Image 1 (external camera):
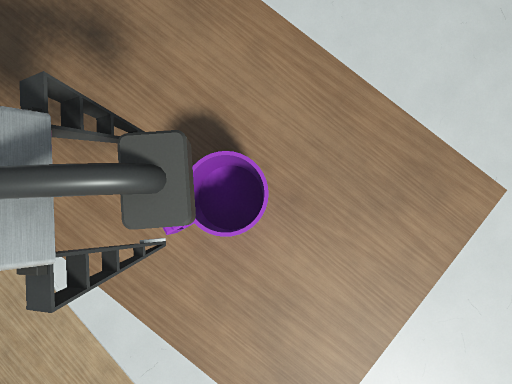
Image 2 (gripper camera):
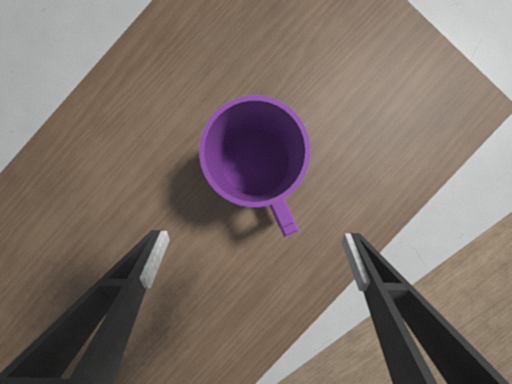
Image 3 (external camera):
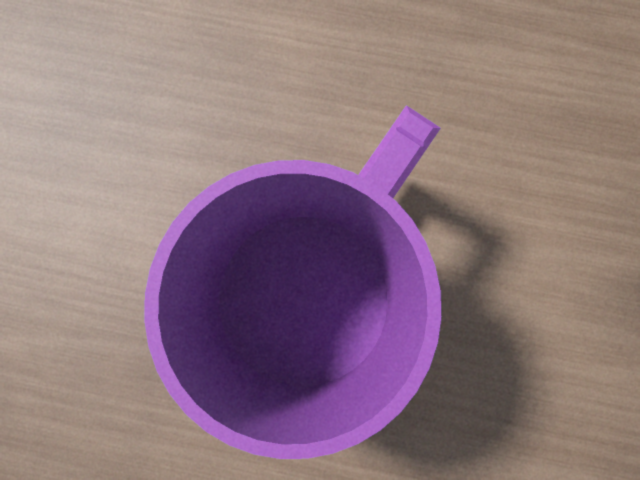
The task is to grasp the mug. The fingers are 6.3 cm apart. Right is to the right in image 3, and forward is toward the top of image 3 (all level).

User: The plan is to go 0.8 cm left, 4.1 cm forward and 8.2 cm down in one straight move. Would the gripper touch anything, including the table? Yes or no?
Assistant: No
